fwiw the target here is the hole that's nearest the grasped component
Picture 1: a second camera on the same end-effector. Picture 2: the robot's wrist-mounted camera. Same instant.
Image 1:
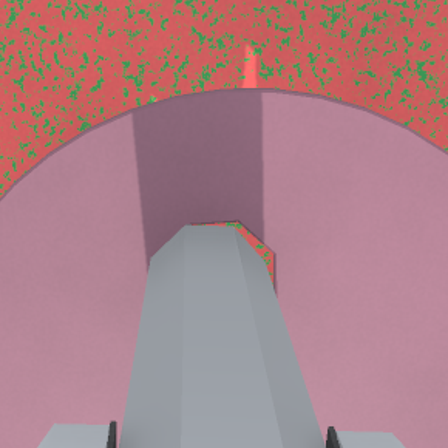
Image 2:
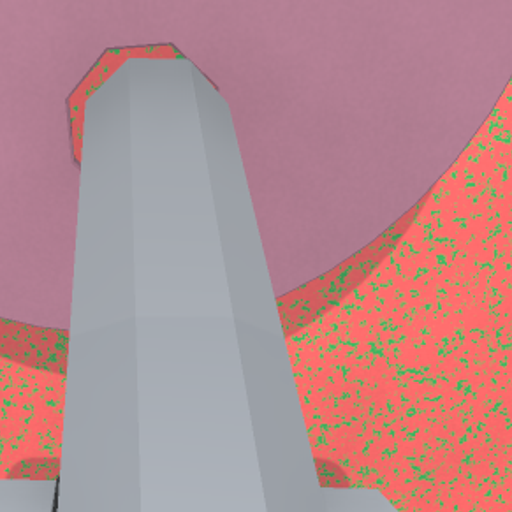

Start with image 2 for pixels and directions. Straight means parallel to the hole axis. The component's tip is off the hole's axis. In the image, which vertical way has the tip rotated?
Up
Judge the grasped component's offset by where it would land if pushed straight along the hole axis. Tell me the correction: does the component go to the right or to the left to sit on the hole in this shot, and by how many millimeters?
To the left, 1.8 millimeters
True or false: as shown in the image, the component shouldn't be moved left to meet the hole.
False
